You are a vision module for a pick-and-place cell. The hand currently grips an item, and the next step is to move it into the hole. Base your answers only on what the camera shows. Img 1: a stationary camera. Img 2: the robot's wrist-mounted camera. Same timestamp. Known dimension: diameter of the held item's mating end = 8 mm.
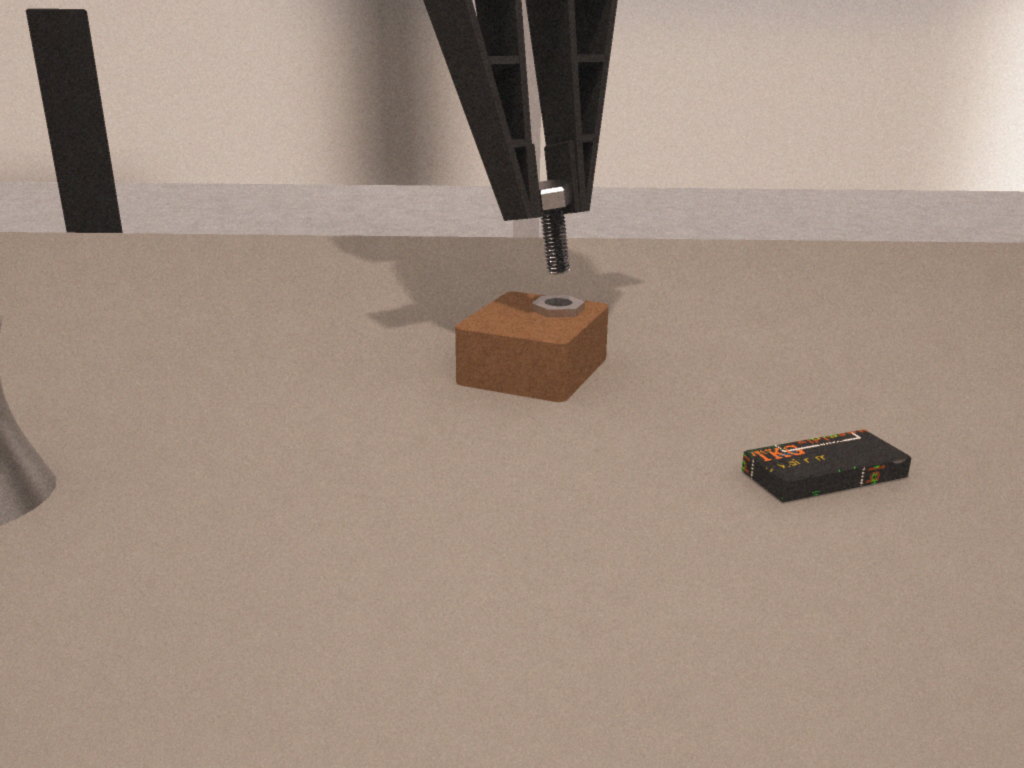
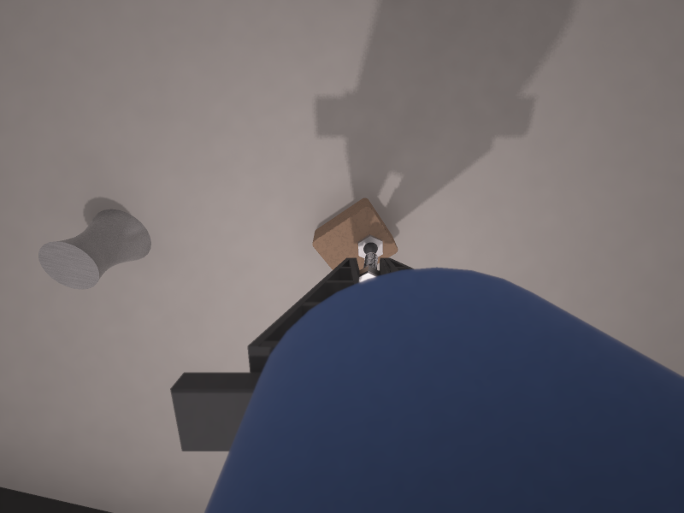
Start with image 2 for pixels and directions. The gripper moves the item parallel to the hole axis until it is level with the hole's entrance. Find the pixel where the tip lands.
(369, 249)

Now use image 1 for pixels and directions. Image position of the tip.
(558, 270)

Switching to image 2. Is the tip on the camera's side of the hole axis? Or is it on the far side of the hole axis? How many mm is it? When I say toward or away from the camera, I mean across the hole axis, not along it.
0.3 mm to the far side

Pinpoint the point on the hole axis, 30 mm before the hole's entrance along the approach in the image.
(376, 272)

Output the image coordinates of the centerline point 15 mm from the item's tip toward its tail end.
(370, 269)

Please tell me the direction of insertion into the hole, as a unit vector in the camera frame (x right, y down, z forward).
[0.00, -0.47, 0.88]

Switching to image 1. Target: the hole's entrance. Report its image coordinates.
(558, 302)

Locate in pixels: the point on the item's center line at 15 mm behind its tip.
(553, 227)

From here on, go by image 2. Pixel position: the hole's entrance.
(370, 248)

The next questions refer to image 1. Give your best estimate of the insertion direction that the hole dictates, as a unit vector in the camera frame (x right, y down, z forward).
[-0.01, 0.93, 0.38]

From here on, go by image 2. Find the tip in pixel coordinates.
(371, 257)

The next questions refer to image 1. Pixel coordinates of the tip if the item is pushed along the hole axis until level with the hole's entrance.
(557, 302)

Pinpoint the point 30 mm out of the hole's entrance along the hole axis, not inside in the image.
(560, 213)

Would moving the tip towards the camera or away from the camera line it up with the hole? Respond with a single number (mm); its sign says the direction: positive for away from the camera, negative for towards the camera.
0.7
